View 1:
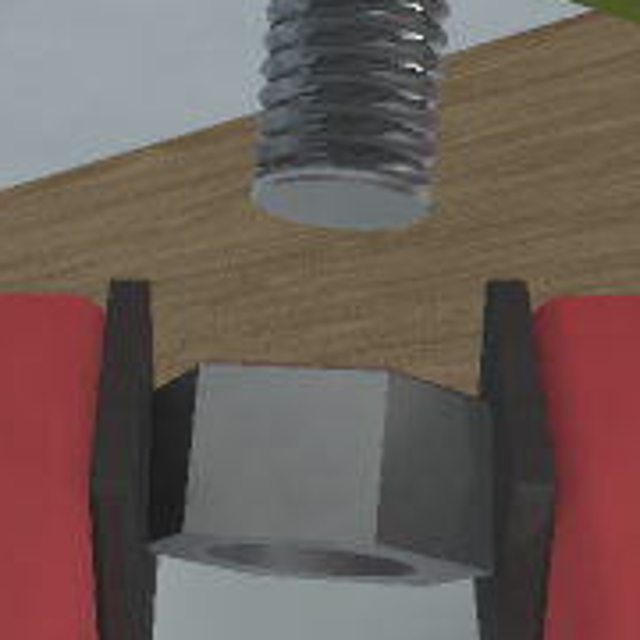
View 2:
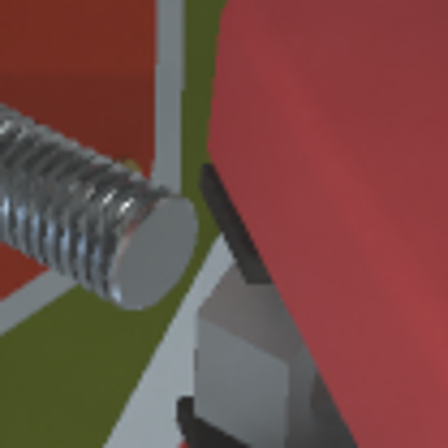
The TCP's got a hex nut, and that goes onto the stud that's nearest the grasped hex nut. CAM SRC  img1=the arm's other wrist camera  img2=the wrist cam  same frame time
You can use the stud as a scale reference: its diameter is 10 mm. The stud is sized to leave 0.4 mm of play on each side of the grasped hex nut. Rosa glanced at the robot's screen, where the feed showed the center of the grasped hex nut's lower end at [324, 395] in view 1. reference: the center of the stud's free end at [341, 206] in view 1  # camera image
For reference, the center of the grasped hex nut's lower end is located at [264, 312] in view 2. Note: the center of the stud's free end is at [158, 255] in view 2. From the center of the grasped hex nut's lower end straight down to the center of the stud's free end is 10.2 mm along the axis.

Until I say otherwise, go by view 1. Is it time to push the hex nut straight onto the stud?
Yes. It's lined up and straight, so guide it straight on.
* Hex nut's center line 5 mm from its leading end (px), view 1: [316, 492]
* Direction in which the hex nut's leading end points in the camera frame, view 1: [0.09, -0.96, 0.25]
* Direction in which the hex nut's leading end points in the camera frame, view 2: [-0.64, -0.40, 0.66]
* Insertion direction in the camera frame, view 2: [-0.64, -0.40, 0.66]
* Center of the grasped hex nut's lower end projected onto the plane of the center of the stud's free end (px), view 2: [157, 256]
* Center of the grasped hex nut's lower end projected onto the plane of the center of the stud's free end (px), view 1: [340, 206]
